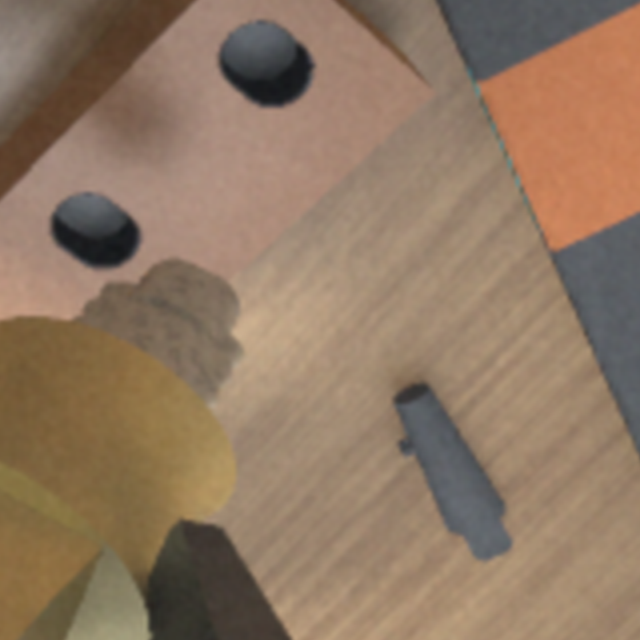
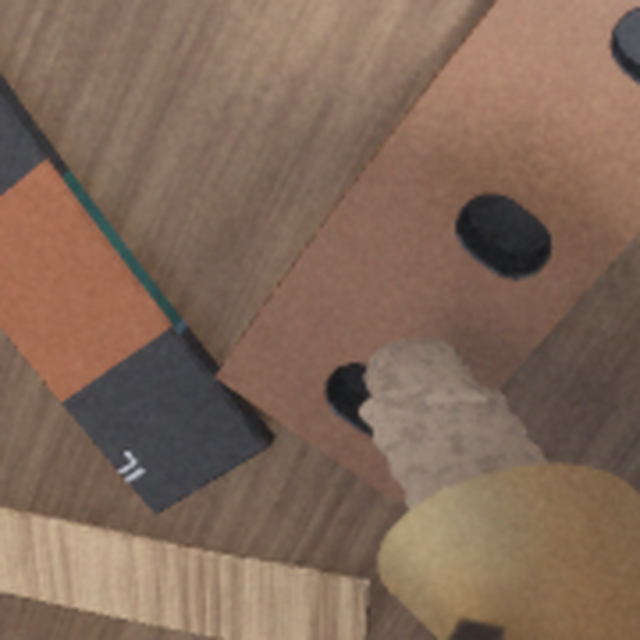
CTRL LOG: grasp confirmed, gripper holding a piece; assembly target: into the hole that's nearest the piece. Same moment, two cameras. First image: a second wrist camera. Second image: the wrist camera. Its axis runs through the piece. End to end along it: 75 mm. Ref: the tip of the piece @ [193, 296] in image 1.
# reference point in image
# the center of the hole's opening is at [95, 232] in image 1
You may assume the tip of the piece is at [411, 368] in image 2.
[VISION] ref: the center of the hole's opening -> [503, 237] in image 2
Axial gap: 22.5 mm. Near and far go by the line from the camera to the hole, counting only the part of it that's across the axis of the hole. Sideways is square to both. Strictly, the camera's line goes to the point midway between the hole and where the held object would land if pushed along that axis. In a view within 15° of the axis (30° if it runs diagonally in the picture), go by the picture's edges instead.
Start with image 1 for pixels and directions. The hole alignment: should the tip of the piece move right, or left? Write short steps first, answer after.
Tip at [193, 296], hole at [95, 232]
Gap along the axis ≈ 22.5 mm
Pushed straight in, it lands at [160, 192]
Its miss has a component of 72.9 px right
Scale that way ≈ 8.34 px/mm
Offset = 72.9 / 8.34 = 8.7 mm
Final answer: left
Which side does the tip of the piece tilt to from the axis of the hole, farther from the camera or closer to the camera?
farther
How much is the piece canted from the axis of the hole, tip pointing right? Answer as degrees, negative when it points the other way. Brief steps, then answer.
Tip at [193, 296]
30 mm back along its center line: [89, 427]
If it were straight, that would be at [254, 492]
The difference has a component of 143.3 px left
At about 11.81 px/mm, that's 143.3 / 11.81 = 12.1 mm
Its back end leans asin(12.1 / 30) = 24° that way, so its tip points right
Final answer: 24
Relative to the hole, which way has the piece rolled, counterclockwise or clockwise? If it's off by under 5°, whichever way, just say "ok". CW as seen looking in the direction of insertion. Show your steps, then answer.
Across its tip, its midline runs from [150, 275] to [236, 317]
Matched to the hole, that would run from [161, 261] to [225, 332]
So it's rolled about 25° counterclockwise
Final answer: counterclockwise
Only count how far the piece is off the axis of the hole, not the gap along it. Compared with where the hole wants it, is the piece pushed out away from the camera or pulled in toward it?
Pulled in
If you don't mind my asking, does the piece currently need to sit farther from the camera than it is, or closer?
farther
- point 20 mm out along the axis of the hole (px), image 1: [115, 326]
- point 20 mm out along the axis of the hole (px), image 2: [482, 309]
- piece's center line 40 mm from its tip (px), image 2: [571, 628]
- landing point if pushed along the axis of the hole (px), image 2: [443, 280]
